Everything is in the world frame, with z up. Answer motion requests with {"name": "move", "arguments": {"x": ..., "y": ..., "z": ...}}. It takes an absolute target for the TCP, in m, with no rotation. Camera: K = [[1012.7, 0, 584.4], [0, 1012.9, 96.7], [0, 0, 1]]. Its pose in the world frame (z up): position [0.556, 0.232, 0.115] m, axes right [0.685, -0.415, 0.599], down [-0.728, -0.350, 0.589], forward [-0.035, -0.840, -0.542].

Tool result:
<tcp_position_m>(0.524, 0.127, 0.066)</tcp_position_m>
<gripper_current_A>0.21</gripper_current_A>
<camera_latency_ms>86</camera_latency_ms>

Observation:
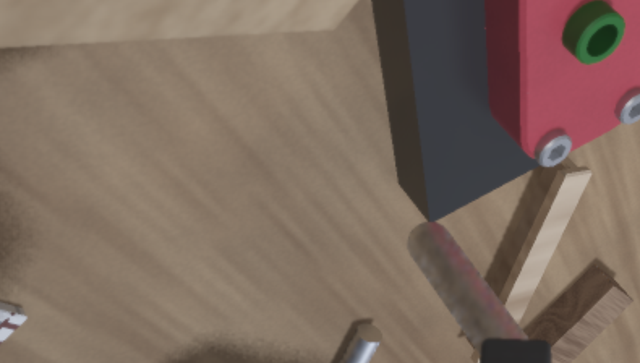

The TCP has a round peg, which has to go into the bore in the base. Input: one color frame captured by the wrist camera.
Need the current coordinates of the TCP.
(0.524, 0.127, 0.066)
